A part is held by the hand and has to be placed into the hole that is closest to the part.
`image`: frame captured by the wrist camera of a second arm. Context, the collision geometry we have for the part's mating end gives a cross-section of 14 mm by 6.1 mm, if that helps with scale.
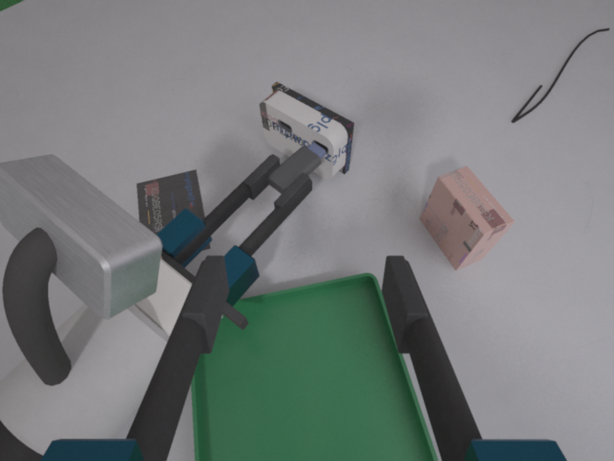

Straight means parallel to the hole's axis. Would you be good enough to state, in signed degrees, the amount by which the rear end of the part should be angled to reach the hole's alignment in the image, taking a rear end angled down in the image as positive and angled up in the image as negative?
+2°
